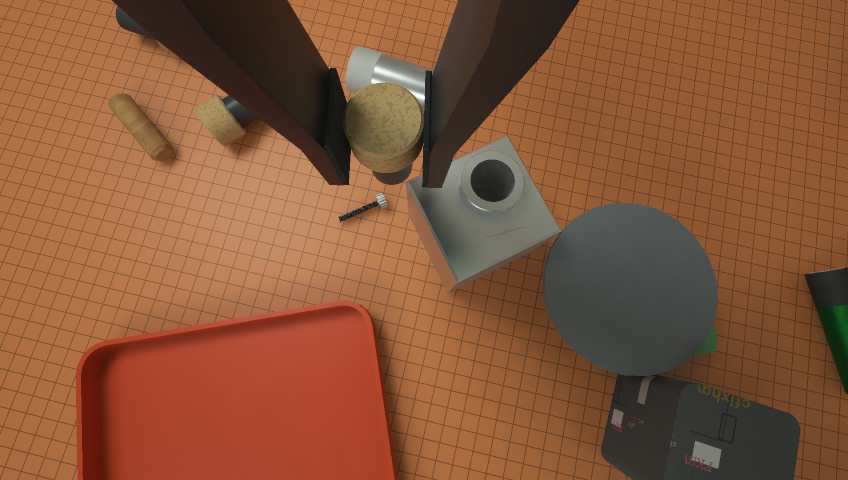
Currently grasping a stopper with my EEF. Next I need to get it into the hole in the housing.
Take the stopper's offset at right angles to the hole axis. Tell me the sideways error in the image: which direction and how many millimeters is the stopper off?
Left, 41.8 mm
